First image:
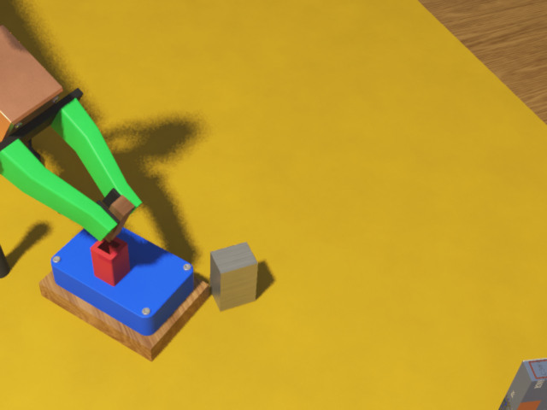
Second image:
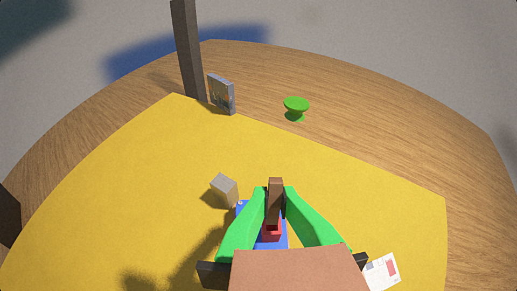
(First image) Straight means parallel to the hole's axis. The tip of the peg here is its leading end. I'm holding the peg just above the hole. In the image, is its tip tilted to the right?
No
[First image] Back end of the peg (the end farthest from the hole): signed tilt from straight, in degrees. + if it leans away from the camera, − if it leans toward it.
-19.8°
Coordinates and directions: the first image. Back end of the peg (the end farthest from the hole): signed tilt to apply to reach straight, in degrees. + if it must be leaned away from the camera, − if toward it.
19.8°
